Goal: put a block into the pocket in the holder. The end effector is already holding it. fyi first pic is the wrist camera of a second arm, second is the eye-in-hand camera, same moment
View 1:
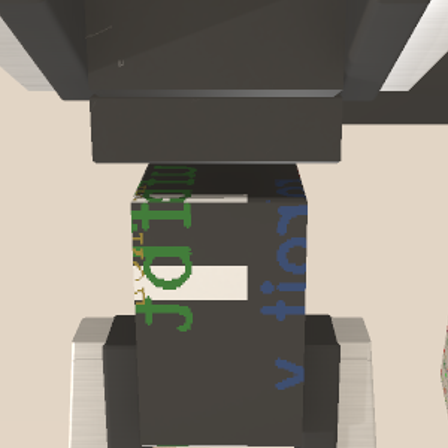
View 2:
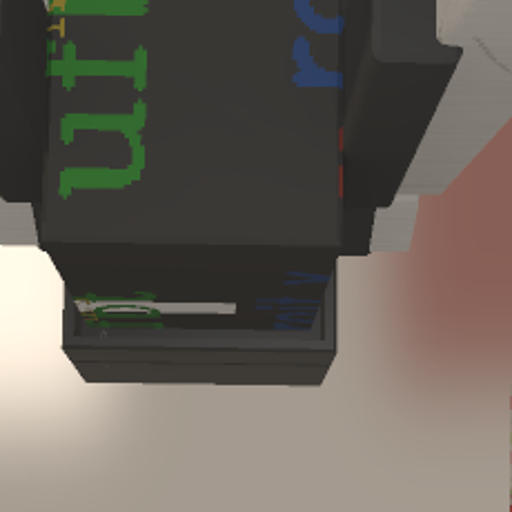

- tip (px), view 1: x=220, y=178
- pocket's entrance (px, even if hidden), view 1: x=219, y=141
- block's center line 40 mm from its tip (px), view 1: x=222, y=407
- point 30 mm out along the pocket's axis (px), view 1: x=220, y=325
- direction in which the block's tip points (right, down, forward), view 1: [0.00, -0.95, -0.30]
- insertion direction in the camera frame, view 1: [0.00, -0.96, -0.29]
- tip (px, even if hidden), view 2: x=201, y=222
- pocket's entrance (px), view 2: x=201, y=216
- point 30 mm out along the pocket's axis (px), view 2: x=196, y=129
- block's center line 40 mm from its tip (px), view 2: x=194, y=97
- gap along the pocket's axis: 6.3 mm
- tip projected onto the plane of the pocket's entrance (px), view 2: x=202, y=236
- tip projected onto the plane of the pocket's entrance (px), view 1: x=220, y=138
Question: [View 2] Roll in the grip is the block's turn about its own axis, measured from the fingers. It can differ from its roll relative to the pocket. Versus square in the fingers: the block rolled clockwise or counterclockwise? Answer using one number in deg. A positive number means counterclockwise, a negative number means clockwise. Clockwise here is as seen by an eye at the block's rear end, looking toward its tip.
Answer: 0
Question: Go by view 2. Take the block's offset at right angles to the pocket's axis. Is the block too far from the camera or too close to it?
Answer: Too close to the camera, by 2.6 mm.
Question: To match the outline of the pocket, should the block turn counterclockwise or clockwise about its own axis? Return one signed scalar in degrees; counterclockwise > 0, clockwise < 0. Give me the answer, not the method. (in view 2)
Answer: 0
